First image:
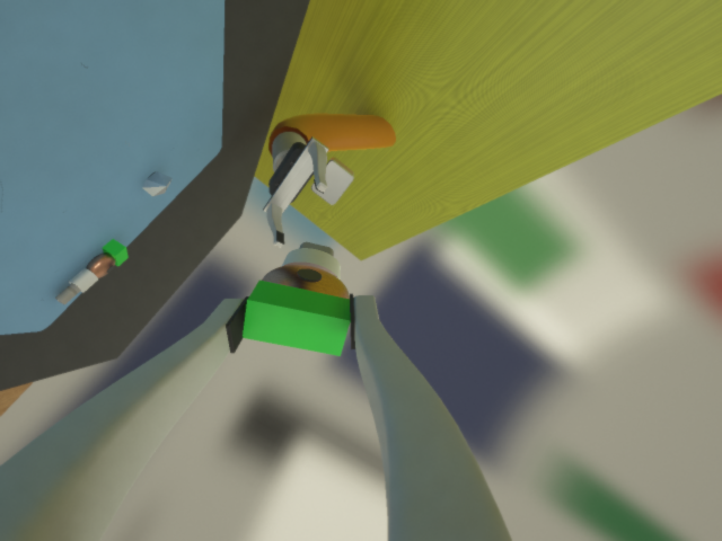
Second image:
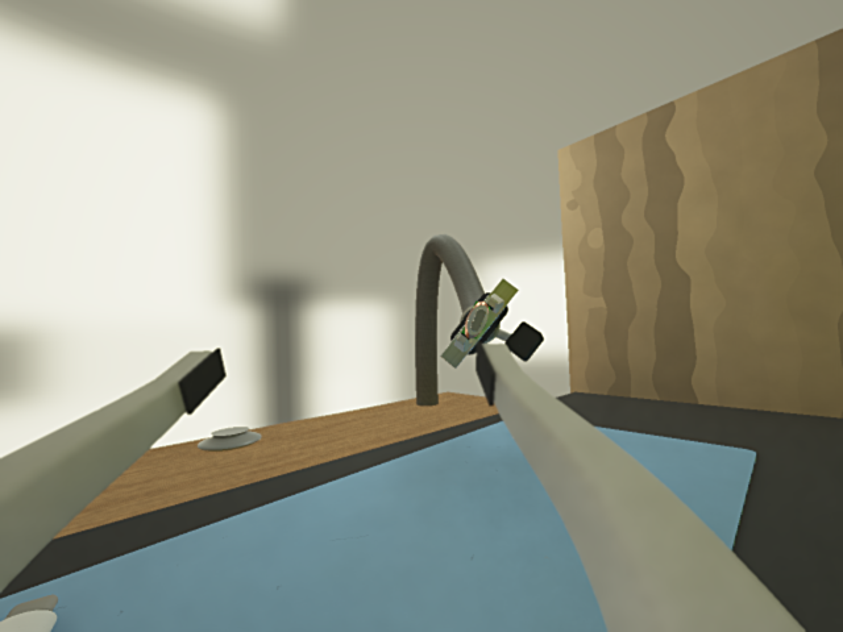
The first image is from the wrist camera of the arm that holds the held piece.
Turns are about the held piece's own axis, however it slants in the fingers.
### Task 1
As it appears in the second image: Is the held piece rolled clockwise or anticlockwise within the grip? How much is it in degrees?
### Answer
Anticlockwise, 15°
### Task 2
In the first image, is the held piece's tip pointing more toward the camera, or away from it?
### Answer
Away
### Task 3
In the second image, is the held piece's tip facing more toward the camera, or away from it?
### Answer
Toward
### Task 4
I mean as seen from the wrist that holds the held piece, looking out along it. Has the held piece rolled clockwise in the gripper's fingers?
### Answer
Yes
